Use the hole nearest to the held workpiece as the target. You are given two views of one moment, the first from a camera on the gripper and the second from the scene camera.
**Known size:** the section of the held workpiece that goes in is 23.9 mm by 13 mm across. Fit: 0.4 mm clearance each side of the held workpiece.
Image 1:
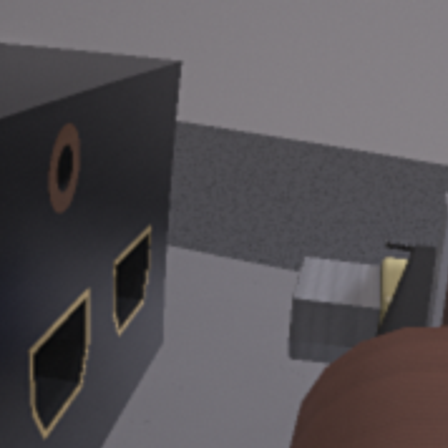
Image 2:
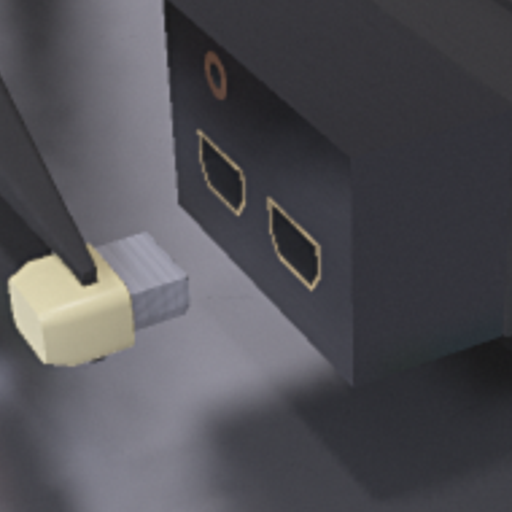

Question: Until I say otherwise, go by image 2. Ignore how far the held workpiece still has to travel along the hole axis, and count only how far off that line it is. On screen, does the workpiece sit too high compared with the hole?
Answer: Yes
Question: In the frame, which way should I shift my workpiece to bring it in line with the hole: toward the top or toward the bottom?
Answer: bottom
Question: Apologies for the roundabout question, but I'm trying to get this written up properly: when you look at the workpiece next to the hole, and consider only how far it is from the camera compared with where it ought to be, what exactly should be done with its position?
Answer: Move it closer to the camera
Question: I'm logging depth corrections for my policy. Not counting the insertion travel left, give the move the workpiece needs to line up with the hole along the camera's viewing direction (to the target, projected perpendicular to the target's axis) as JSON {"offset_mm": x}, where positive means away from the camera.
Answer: {"offset_mm": -3.2}
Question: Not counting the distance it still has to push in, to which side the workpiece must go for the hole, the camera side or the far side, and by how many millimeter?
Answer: To the camera side, 3.2 mm.
